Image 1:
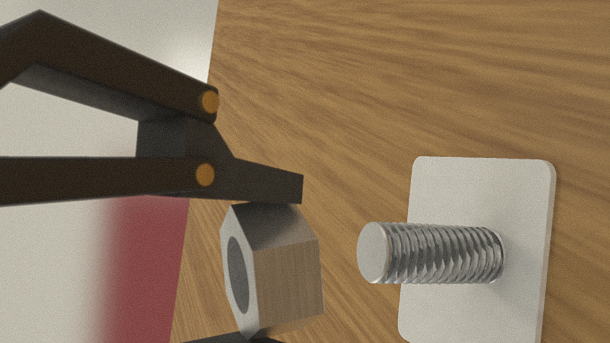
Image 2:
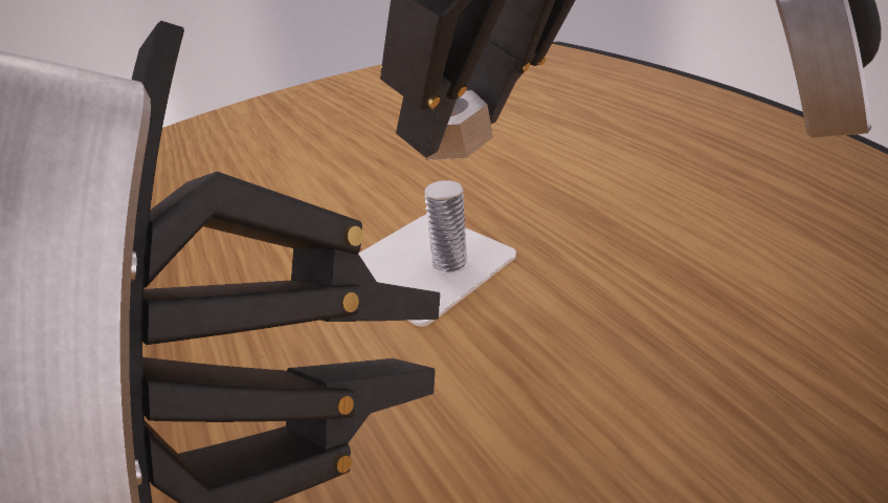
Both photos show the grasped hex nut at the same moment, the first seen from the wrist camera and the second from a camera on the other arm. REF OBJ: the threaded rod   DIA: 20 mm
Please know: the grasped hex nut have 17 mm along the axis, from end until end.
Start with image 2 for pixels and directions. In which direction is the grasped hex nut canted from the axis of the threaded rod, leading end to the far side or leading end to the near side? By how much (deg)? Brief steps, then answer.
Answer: If it were straight, the grasped hex nut would be seen about 69° from end-on
It's seen about 61° from end-on
Its back end leans 69 - 61 = 8° to the near side, so its leading end points to the far side
Answer: 8 degrees to the far side
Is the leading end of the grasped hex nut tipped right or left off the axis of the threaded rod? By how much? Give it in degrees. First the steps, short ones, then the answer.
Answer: Leading end at [453, 140]
10 mm back along its center line: [449, 121]
If it were straight, that would be at [452, 119]
The difference has a component of 3.1 px left
At about 2.24 px/mm, that's 3.1 / 2.24 = 1.4 mm
Its back end leans asin(1.4 / 10) = 8° that way, so its leading end points right
Answer: 8 degrees right
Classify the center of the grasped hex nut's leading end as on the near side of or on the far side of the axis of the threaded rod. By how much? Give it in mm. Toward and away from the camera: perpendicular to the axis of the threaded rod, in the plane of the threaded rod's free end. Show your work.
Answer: Image 2: leading end at [453, 140], threaded rod at [443, 188]
Image 1: leading end at [297, 262], threaded rod at [370, 252]
Let g be the gap along the axis, d the offset away from image 2's camera, and s the offset to the right in image 2
s ≈ 6.6 mm
In image 2 it looks 21.8 mm out along the axis: 0.89 g + 0.45 d - 0.01 s = 21.8
In image 1 it looks 3.4 mm across the axis (down is positive): -0.82 d - 0.57 s = 3.4
Solving: g = 29.0 mm, d = -8.7 mm
Answer: 8.7 mm to the near side
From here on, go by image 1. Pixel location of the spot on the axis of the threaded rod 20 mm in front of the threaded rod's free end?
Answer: [312, 250]
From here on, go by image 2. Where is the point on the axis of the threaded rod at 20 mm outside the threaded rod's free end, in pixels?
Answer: [440, 151]
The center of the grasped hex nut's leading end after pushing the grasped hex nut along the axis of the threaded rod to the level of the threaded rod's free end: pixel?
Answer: [457, 195]
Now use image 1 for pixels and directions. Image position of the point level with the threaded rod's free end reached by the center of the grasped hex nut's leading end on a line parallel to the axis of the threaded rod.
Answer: [388, 264]
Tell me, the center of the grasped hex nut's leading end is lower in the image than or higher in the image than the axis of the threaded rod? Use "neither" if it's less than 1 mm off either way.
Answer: Lower
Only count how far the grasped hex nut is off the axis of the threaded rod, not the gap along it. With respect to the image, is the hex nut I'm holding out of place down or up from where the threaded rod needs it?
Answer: down
